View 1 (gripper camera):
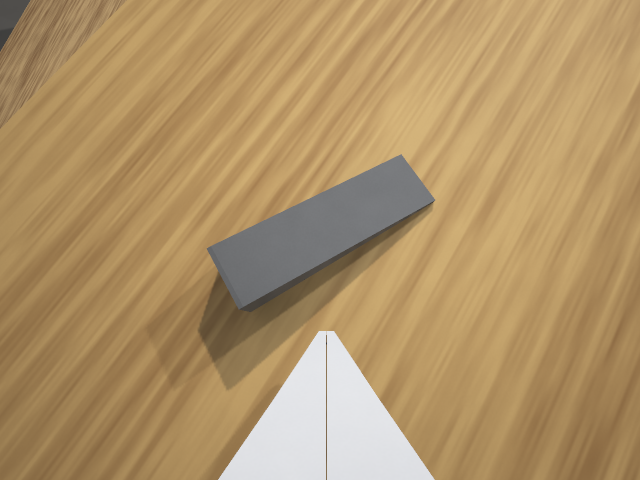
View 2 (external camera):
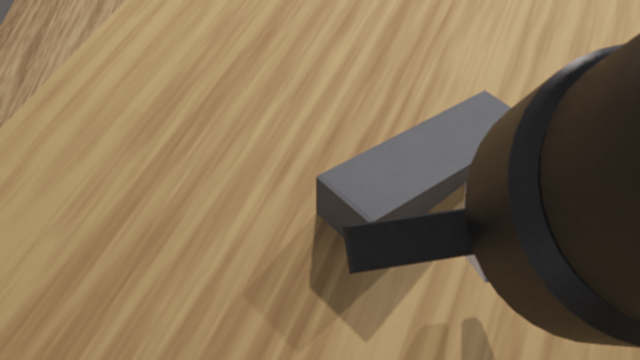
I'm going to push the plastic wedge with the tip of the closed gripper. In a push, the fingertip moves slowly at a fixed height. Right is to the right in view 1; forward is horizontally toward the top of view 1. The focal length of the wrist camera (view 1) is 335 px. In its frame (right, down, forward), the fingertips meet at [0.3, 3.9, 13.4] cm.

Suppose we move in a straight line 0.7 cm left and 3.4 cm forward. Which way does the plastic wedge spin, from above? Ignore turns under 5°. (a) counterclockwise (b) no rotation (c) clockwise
b
